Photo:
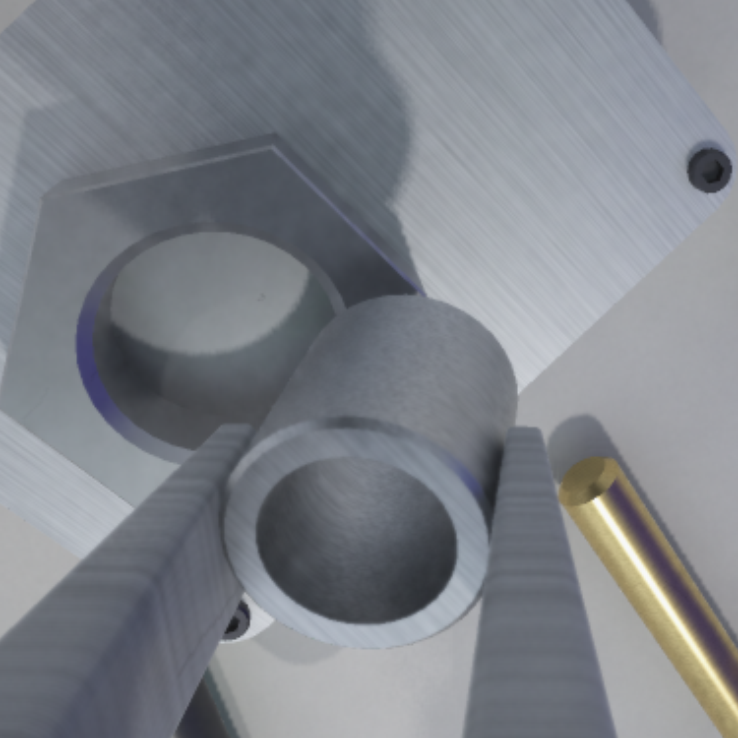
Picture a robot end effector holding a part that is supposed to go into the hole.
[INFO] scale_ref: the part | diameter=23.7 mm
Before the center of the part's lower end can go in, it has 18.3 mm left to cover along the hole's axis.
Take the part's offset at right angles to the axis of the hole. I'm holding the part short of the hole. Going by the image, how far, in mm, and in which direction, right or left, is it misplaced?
21.1 mm, right
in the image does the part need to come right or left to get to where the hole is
left
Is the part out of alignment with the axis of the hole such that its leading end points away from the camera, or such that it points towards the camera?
Towards
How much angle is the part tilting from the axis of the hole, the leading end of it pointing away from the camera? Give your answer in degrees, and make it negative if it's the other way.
-5.8
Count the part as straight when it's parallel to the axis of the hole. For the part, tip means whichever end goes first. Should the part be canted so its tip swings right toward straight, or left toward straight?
Left
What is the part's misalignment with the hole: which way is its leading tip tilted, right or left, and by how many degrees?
Right, 15.2 degrees
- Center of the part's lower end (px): (410, 395)
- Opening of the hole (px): (219, 350)
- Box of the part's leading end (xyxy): [303, 294, 518, 487]
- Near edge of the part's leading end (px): (409, 295)
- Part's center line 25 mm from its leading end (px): (362, 528)
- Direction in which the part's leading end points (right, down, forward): [0.02, -0.39, 0.92]
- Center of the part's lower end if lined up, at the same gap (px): (206, 408)
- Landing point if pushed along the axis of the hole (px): (395, 341)
